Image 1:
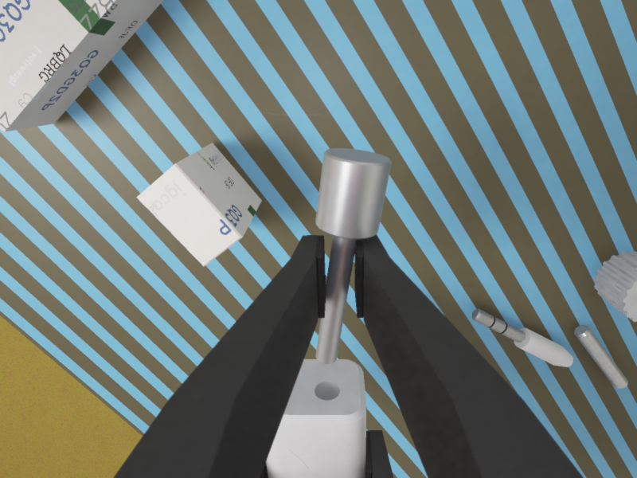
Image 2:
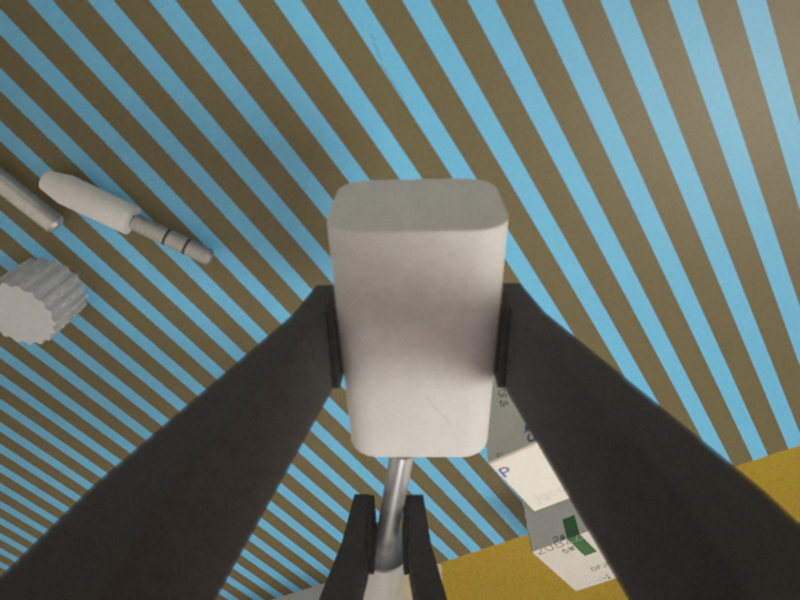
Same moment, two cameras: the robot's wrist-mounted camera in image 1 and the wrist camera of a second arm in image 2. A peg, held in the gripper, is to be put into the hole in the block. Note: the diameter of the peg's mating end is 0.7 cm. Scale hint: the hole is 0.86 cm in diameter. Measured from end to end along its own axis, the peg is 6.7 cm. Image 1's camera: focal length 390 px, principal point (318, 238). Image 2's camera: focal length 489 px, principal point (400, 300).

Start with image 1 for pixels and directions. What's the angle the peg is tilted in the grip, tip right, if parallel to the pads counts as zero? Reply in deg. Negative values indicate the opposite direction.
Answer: -8.8
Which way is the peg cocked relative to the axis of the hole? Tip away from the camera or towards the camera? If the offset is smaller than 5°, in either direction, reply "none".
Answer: none
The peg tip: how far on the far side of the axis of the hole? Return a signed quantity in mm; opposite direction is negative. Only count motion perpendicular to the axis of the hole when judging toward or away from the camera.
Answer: 2.3
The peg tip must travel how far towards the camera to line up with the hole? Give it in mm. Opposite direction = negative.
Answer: 2.3
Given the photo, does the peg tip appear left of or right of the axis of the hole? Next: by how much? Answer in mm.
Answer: right, 0.1 mm
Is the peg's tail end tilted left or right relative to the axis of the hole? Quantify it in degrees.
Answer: right, 8.8°
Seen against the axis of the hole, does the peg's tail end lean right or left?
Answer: right
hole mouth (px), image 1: (327, 390)
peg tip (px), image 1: (326, 356)
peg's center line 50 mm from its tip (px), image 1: (348, 214)
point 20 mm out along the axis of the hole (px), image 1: (325, 341)
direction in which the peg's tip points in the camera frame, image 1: [-0.12, 0.91, 0.40]
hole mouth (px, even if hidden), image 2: (401, 425)
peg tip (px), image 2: (402, 450)
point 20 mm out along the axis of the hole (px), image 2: (403, 474)
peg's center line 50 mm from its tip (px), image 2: (383, 552)
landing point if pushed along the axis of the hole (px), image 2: (401, 419)
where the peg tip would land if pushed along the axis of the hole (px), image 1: (327, 385)
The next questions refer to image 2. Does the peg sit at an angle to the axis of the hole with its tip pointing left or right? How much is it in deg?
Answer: right, 8.8°
